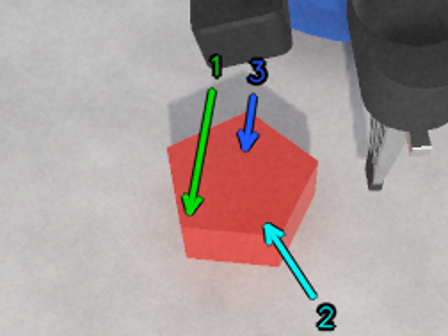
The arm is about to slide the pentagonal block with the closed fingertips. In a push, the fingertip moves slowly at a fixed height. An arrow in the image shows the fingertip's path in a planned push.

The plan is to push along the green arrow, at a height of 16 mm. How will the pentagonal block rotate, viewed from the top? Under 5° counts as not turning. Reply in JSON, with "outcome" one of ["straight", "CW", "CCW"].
{"outcome": "CCW"}
